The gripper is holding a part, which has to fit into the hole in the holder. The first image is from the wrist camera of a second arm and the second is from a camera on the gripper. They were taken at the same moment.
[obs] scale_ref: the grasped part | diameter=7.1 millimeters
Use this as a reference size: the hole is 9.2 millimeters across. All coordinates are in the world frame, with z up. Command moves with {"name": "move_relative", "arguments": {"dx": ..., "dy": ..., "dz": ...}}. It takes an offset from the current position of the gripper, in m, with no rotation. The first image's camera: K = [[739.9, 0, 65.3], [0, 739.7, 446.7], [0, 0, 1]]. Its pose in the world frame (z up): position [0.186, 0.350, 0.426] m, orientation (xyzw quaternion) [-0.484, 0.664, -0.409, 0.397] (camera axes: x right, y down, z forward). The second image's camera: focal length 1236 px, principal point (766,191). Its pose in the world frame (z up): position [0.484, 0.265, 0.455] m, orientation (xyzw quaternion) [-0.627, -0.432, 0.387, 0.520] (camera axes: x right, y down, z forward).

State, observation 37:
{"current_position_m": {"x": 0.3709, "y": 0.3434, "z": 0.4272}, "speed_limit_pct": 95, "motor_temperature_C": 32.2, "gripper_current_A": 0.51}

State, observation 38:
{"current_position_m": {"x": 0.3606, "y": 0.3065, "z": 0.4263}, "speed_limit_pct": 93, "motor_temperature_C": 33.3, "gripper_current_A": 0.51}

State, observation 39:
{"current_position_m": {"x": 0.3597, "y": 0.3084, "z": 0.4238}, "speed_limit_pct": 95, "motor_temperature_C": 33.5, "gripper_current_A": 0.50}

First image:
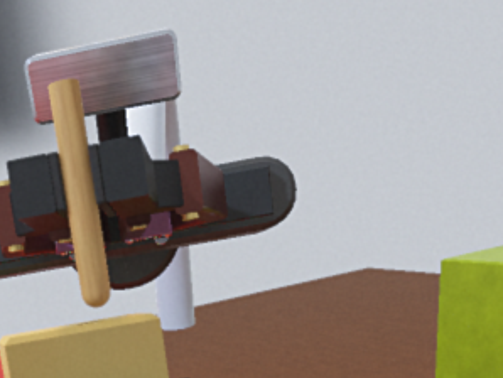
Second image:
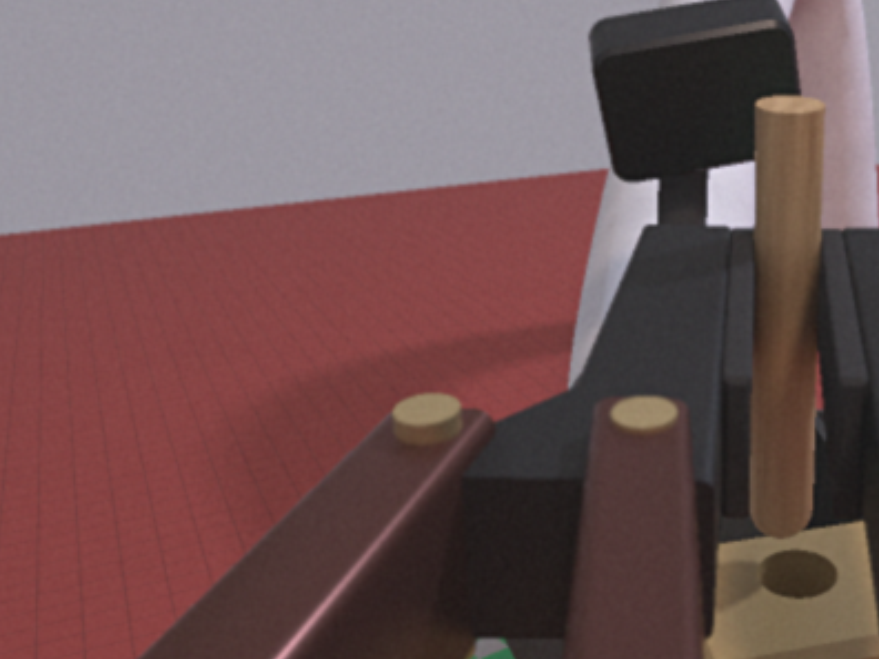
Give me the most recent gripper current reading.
0.50 A
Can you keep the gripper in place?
{"name": "move_relative", "arguments": {"dx": 0.0000, "dy": 0.0000, "dz": 0.0000}}
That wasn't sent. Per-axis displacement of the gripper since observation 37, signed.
{"x": -0.0112, "y": -0.0350, "z": -0.0034}
